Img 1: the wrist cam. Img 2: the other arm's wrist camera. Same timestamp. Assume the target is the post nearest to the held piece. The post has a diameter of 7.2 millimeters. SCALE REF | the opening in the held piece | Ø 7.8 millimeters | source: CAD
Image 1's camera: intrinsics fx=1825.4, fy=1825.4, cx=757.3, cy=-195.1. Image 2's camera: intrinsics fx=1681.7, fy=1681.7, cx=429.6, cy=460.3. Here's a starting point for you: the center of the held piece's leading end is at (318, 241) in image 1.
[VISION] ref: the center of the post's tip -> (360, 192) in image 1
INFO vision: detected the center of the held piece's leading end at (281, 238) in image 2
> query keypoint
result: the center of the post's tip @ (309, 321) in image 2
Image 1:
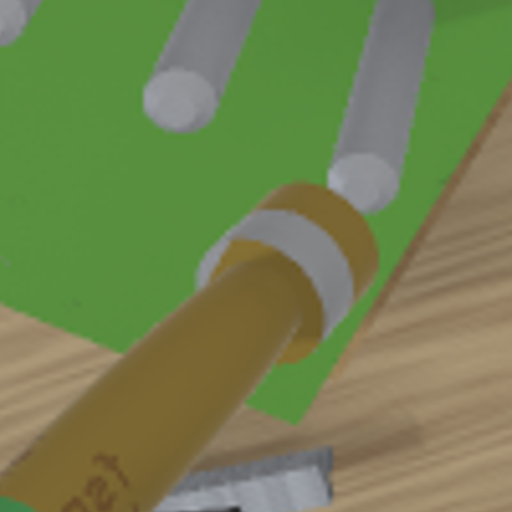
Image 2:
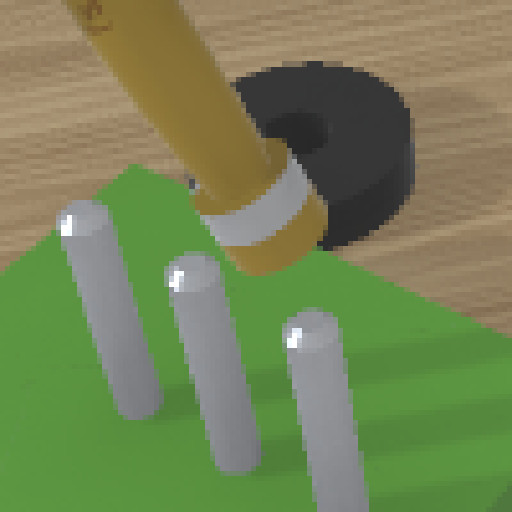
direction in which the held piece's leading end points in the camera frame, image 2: [0.43, 0.62, 0.66]
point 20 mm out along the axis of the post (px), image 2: (286, 199)
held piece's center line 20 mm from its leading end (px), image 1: (196, 368)
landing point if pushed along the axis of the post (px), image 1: (337, 173)
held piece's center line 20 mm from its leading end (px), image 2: (196, 112)

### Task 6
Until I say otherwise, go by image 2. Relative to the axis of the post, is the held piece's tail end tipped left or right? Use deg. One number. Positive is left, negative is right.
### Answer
+20.0

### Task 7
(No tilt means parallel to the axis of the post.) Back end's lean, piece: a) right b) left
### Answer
b

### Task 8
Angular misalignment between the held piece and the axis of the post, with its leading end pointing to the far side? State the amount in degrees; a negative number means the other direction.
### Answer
-7.3

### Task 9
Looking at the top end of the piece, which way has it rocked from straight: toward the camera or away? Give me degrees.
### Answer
Away from the camera, 7.3°

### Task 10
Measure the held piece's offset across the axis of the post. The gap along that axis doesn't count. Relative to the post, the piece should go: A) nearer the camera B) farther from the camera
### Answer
A

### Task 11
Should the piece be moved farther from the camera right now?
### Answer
No
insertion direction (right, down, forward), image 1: [-0.06, -0.36, 0.93]
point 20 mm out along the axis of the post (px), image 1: (330, 315)
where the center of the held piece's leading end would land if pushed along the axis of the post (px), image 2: (295, 307)

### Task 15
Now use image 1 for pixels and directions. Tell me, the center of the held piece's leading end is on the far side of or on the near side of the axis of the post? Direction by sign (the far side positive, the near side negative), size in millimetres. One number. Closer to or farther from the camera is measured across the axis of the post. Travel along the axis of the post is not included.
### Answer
-1.6

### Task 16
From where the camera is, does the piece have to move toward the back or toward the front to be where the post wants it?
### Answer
back

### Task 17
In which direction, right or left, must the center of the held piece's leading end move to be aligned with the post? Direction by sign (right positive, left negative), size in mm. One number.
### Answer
+2.7
